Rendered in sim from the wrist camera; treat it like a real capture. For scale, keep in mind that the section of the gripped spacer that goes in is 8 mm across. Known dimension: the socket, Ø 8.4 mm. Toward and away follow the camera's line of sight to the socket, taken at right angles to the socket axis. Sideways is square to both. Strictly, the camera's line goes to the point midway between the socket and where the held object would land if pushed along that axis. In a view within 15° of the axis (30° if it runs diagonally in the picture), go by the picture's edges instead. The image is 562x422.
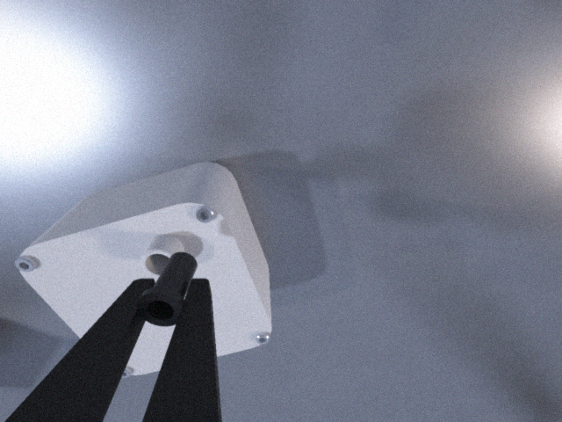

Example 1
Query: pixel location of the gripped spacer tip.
[183, 263]
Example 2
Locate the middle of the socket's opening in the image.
[159, 264]
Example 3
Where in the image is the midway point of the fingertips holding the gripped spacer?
[174, 284]
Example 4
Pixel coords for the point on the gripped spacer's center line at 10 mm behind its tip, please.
[171, 288]
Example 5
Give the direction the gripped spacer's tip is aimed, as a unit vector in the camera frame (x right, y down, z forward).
[0.02, -0.47, 0.88]
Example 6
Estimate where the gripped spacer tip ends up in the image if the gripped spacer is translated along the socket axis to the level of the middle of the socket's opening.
[188, 247]
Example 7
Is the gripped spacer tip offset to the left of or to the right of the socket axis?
right
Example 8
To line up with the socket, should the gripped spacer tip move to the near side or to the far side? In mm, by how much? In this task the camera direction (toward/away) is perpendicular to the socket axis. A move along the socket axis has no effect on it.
9.6 mm to the far side
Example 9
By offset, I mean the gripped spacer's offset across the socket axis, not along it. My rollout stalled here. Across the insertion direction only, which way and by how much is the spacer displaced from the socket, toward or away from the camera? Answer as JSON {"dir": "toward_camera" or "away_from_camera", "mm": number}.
{"dir": "toward_camera", "mm": 9.6}
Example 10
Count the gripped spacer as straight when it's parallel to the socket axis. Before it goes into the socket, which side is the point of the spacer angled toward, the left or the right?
It's angled toward the right.
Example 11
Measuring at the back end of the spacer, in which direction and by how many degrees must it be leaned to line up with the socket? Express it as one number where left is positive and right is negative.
-4.8°
